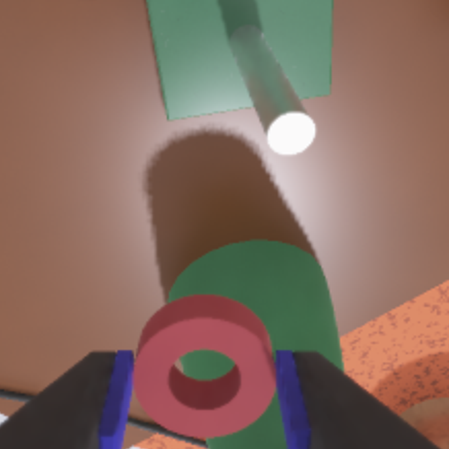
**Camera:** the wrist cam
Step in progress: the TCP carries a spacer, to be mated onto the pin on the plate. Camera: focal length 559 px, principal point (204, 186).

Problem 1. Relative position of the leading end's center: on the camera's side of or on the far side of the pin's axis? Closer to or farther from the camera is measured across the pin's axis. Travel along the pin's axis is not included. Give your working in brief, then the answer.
Leading end at (204, 351), pin at (291, 134)
Gap along the axis ≈ 17.7 mm
Pushed straight on, it lands at (193, 275)
Its miss has a component of 109.2 px away from the camera
Scale that way ≈ 4.39 px/mm
Offset = 109.2 / 4.39 = 24.9 mm
Answer: Far side

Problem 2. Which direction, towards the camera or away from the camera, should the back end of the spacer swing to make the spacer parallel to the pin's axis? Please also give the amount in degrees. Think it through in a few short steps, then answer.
If it were straight, the spacer would be seen about 53° from end-on
It's seen about 36° from end-on
Its back end leans 53 - 36 = 17° towards the camera, so its leading end points away from the camera
Answer: 17 deg away
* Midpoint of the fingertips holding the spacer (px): (204, 363)
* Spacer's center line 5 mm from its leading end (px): (204, 371)
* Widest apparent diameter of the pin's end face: 48 px
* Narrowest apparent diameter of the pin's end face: 39 px
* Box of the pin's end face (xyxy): [268, 113, 314, 154]
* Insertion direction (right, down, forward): [-0.12, -0.58, 0.80]
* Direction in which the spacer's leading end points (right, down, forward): [0.00, -0.33, 0.94]
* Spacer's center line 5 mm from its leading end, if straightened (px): (208, 378)
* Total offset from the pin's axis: 33.9 mm
